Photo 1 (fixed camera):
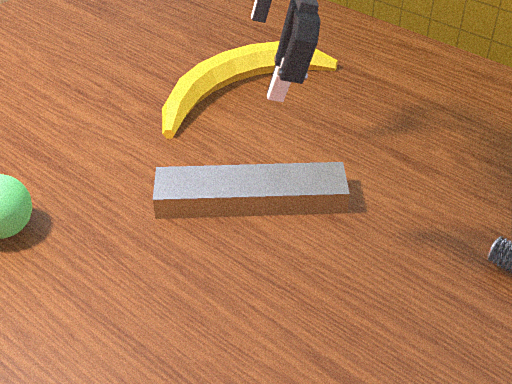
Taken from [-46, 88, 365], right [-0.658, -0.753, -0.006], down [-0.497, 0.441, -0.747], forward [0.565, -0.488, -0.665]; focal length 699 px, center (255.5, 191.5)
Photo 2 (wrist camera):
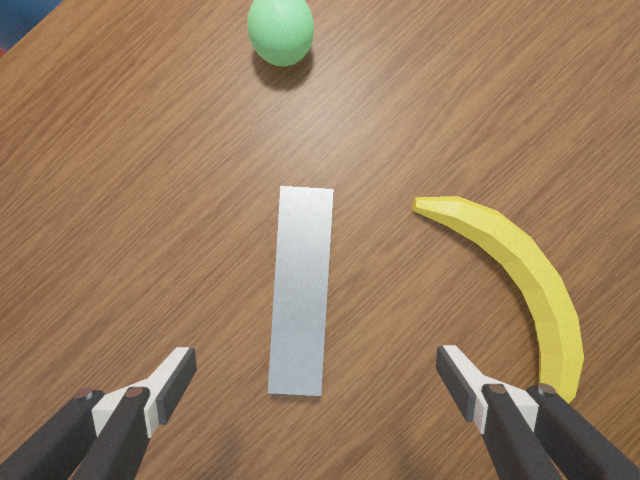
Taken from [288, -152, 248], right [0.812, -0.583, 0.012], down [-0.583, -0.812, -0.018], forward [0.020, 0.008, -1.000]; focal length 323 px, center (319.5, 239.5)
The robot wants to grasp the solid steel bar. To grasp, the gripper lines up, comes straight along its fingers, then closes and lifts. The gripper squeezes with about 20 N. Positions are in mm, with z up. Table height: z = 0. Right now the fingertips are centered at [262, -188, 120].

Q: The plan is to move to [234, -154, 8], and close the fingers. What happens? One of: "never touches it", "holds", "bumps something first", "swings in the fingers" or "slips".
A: bumps something first

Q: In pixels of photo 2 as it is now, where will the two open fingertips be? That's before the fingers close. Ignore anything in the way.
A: [194, 289] and [322, 288]
